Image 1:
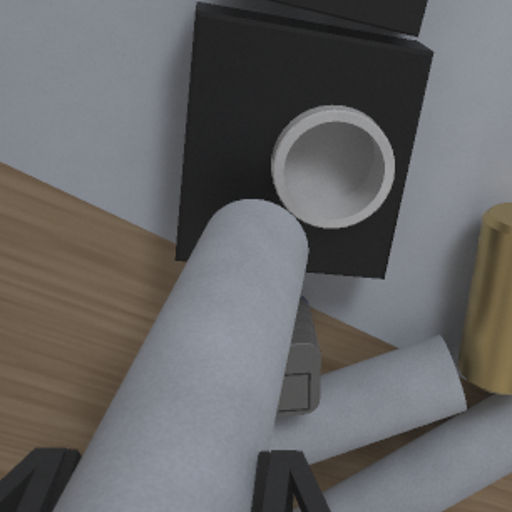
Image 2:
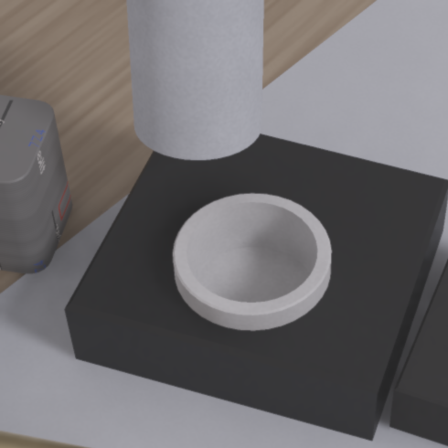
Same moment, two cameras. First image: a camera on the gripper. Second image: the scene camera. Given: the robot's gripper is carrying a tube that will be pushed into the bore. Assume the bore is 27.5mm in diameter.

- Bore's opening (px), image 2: [252, 250]
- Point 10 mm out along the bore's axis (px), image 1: [340, 184]

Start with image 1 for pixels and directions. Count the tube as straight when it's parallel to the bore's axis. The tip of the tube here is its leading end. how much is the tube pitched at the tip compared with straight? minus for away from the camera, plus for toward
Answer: -2°

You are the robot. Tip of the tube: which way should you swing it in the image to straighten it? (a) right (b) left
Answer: b

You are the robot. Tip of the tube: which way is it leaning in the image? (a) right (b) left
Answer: a

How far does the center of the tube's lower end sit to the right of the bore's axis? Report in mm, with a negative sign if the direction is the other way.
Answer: -25.4
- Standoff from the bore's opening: 13.0 mm
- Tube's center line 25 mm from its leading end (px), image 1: [239, 294]
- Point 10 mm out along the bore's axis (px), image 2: [251, 219]
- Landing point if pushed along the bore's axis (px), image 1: [253, 229]
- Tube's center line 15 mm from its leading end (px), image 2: [196, 62]
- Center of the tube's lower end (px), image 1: [255, 248]
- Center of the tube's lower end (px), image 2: [198, 123]
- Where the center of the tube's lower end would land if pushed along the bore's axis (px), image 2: [201, 165]
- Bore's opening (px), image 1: [334, 172]

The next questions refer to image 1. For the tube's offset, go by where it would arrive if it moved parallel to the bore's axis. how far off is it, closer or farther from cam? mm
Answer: farther, 9.9 mm

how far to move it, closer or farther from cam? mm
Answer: closer, 9.9 mm

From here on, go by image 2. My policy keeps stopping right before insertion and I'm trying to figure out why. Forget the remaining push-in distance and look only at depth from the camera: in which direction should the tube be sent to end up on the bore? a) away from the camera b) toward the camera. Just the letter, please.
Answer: b

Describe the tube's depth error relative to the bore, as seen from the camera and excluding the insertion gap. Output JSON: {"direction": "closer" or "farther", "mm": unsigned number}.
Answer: {"direction": "farther", "mm": 25.4}
